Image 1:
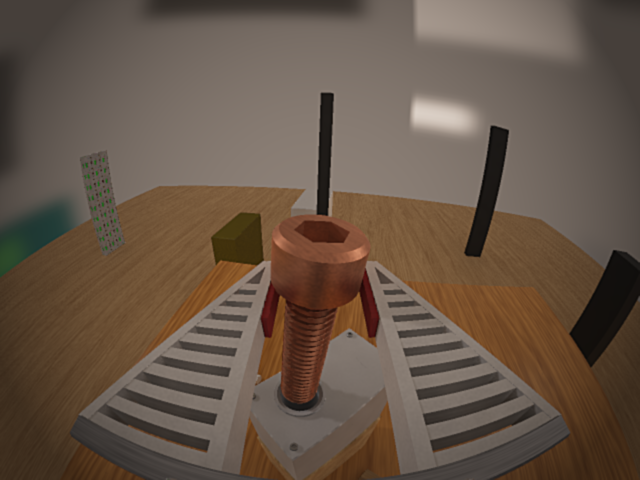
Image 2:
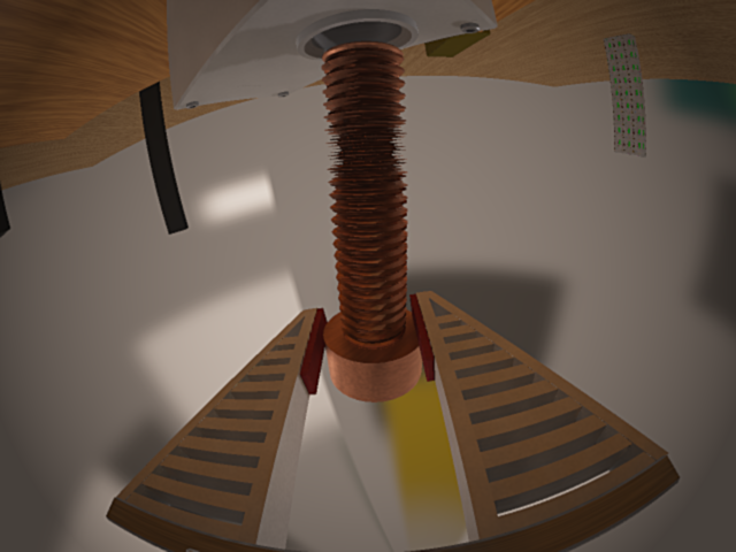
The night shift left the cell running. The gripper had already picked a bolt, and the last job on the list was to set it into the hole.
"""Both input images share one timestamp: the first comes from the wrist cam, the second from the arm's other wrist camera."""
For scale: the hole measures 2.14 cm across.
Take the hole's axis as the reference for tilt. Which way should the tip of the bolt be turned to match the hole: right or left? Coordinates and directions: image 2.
Left
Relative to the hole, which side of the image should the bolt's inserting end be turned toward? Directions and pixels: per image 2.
Left
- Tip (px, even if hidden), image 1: (298, 388)
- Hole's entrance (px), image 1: (299, 393)
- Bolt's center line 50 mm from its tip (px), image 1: (307, 330)
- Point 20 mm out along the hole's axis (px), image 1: (298, 374)
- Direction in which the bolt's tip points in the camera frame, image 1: [-0.13, 0.89, 0.44]
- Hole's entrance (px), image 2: (358, 42)
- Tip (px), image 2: (362, 53)
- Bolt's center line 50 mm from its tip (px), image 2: (370, 247)
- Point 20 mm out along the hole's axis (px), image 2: (369, 118)
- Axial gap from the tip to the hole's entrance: 3 mm
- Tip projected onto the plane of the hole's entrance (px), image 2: (360, 44)
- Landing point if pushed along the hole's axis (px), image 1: (298, 391)
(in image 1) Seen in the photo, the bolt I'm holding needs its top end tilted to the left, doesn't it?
Yes
